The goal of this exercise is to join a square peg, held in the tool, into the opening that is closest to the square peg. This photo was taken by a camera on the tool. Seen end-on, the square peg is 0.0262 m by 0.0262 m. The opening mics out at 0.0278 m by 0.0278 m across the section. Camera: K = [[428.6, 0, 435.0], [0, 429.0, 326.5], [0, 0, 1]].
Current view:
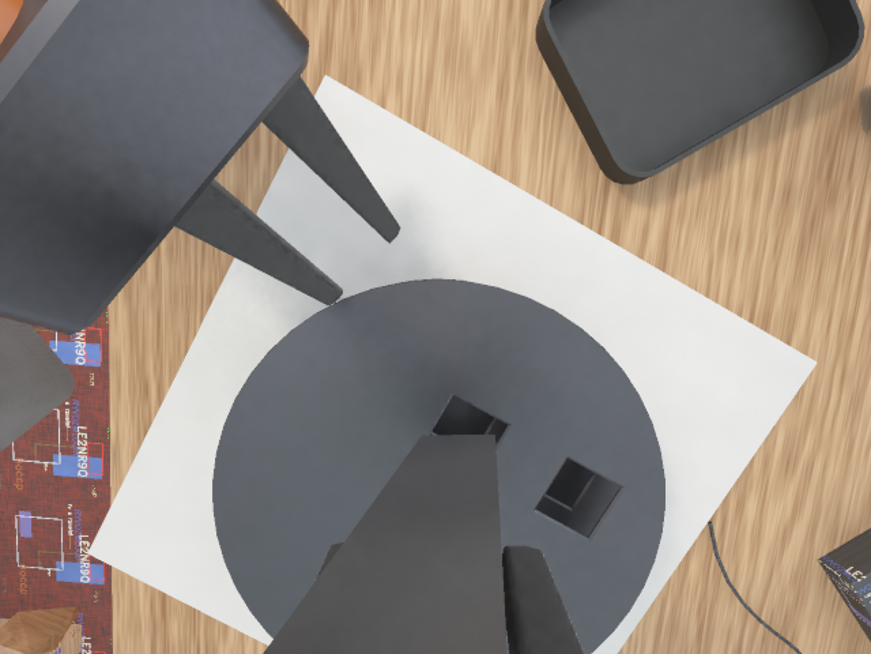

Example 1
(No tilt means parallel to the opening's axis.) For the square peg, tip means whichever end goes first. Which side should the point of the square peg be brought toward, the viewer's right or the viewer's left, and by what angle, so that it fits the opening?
The viewer's left, 5°

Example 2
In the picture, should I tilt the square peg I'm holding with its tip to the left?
Yes

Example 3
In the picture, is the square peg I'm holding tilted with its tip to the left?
No

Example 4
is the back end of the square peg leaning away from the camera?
no

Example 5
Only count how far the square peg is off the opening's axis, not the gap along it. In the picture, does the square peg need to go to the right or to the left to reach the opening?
It needs to go to the right.

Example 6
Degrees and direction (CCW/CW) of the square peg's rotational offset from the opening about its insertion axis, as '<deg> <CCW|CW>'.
32 CCW

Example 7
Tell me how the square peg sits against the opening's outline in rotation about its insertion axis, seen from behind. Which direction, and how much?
Counterclockwise, 32 degrees

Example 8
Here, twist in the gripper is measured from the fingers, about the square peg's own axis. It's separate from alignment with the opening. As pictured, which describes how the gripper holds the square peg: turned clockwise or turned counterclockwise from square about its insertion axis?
It's held turned counterclockwise from square.

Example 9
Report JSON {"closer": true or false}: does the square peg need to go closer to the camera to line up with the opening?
{"closer": false}

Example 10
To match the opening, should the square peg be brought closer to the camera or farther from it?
Farther
